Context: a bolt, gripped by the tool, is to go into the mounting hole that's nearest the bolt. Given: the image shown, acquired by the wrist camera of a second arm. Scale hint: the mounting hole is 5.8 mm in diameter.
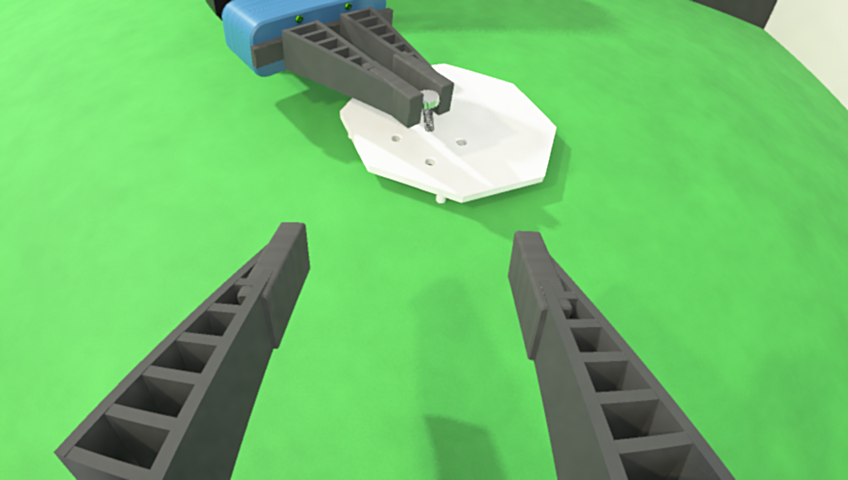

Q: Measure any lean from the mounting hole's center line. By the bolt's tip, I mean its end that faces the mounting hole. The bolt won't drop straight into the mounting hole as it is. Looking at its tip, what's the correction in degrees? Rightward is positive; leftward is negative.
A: -11°
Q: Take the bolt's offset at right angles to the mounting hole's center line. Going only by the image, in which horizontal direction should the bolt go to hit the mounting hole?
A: Rightward
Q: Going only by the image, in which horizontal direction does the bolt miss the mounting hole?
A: Leftward
